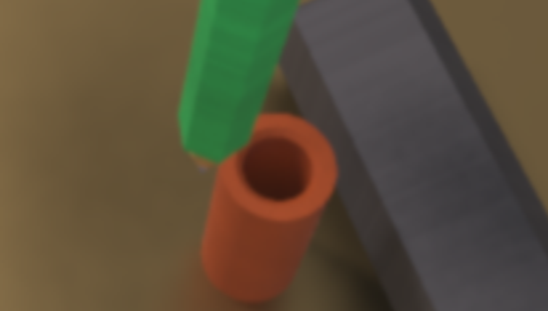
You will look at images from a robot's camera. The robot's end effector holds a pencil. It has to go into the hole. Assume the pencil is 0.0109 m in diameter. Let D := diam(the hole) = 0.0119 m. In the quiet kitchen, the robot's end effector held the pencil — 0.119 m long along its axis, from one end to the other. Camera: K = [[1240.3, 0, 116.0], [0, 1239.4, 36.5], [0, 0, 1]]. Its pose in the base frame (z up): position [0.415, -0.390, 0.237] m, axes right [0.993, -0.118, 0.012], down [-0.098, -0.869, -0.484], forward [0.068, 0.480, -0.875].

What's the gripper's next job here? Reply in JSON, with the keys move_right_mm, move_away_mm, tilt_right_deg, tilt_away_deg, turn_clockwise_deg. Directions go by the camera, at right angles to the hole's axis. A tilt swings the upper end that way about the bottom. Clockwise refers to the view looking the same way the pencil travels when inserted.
{"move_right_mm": 11.7, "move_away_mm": 9.4, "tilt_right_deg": -2, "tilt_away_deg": 3, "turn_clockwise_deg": 0}

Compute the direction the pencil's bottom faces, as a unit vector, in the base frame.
[-0.01, 0.07, -1.00]

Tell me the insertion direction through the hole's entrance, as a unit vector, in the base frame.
[0.00, 0.00, -1.00]

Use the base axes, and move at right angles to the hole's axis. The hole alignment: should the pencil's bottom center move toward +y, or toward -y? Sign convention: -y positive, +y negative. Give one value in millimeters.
-4.2

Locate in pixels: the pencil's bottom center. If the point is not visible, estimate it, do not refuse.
(202, 167)

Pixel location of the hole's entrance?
(278, 165)

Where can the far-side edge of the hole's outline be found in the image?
(285, 134)

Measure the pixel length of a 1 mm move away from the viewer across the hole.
5.4

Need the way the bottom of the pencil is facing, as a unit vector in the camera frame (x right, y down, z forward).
[-0.03, 0.42, 0.91]

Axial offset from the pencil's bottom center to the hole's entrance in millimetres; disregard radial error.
12.8 mm

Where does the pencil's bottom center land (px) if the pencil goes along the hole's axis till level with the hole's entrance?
(197, 198)
